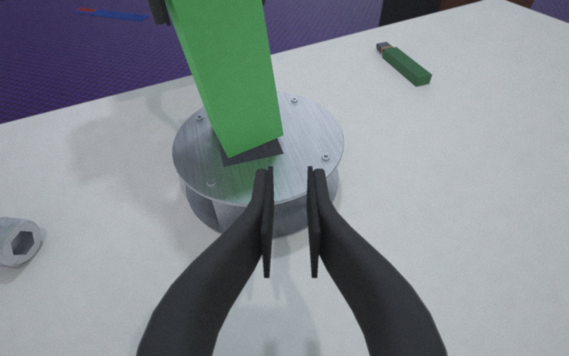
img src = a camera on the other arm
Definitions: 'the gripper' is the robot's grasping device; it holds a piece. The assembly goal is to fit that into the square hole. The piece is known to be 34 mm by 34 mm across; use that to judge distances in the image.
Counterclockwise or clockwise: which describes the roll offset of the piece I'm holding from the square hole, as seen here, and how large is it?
Counterclockwise, 9°.

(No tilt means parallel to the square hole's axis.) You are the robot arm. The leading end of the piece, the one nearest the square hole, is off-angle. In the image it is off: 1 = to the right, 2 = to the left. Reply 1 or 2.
1

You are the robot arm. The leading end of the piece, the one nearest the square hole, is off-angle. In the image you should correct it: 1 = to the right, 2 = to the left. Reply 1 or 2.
2

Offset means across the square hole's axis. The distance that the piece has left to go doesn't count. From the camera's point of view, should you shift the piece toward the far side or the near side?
The near side

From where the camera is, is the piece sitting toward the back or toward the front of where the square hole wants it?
back
